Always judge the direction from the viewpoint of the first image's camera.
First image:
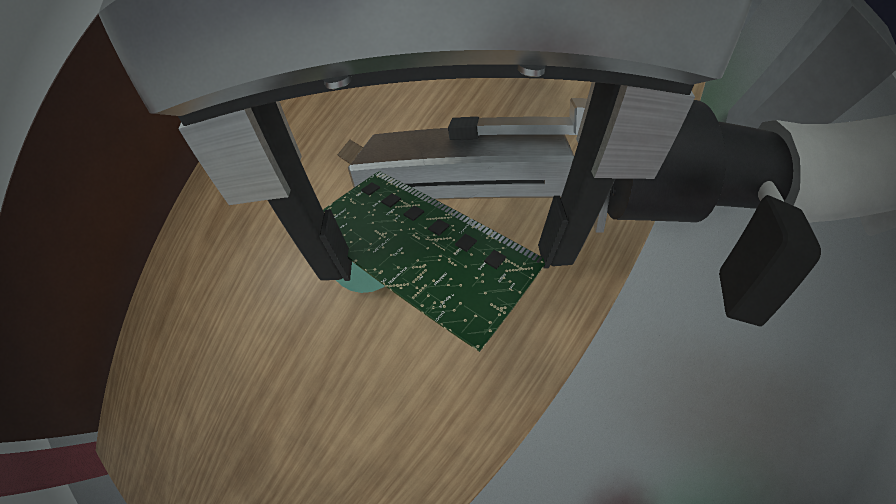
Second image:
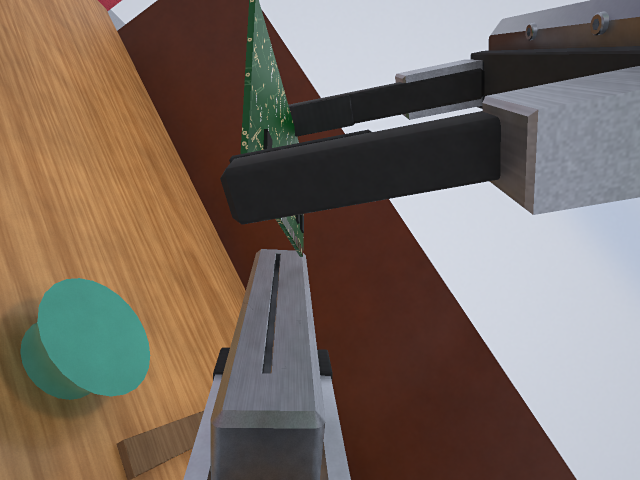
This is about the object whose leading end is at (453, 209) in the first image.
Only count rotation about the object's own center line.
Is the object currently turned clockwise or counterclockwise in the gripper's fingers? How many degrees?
4.0° clockwise
